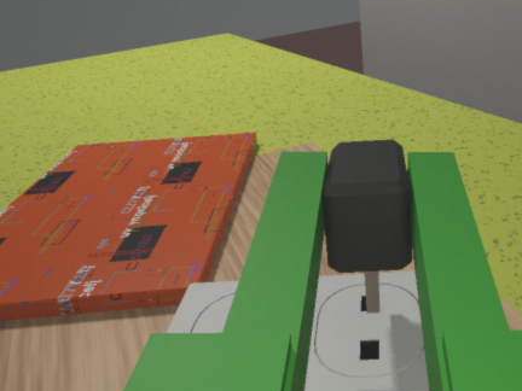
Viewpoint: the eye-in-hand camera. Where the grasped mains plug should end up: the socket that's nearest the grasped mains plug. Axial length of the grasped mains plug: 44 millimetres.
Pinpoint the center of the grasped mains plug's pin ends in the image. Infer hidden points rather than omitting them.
[373, 288]
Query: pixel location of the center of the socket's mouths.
[369, 325]
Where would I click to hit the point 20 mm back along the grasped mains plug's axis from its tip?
[370, 231]
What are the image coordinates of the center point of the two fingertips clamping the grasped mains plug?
[367, 175]
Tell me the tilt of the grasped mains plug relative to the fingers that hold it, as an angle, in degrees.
98.6°
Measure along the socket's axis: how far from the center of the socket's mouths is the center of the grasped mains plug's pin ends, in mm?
14.2 mm
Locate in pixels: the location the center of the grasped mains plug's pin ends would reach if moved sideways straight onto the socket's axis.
[367, 289]
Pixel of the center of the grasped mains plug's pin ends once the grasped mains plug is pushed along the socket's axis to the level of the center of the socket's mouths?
[375, 323]
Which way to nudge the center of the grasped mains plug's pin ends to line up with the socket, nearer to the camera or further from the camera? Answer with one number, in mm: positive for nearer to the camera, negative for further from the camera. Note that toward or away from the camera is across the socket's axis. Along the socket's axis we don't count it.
0.4
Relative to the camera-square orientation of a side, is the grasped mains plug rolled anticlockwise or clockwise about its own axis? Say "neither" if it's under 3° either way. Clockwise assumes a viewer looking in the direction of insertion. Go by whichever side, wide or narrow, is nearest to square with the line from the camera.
neither
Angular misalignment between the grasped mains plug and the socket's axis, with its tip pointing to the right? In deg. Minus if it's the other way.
-0.3
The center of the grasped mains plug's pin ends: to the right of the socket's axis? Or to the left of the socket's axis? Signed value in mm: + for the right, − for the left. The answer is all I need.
2.1
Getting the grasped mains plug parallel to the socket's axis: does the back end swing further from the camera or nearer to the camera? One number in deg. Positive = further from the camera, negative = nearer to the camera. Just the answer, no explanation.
-5.6
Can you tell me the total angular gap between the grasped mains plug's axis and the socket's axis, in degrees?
5.6°
